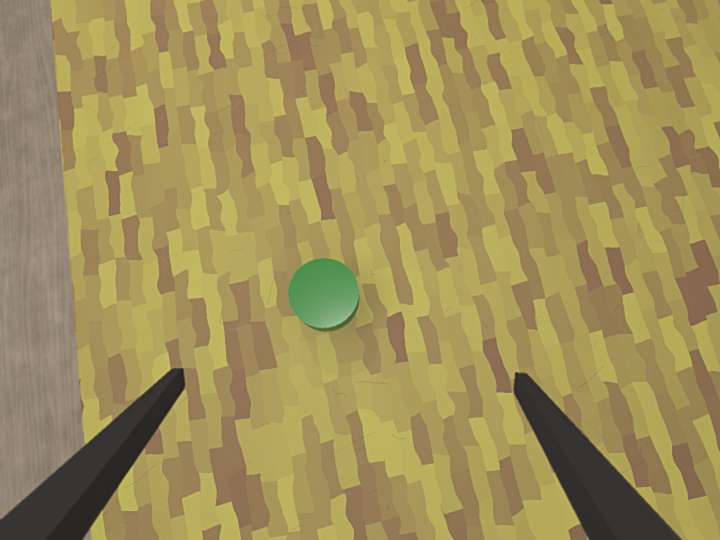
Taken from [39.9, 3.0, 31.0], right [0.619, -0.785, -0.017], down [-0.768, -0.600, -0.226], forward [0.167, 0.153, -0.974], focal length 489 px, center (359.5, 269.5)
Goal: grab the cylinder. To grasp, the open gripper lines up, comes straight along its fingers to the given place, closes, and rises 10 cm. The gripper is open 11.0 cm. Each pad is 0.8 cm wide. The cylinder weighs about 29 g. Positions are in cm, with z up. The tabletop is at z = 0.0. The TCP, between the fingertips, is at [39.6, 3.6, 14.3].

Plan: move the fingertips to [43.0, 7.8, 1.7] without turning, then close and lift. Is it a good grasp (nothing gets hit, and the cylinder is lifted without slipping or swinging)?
Yes

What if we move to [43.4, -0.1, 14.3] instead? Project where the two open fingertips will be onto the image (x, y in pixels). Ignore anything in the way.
[341, 356] and [671, 360]

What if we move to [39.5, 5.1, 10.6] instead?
[189, 355] and [455, 359]

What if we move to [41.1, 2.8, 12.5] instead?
[246, 358] and [542, 362]

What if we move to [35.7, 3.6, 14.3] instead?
[102, 474] and [444, 479]
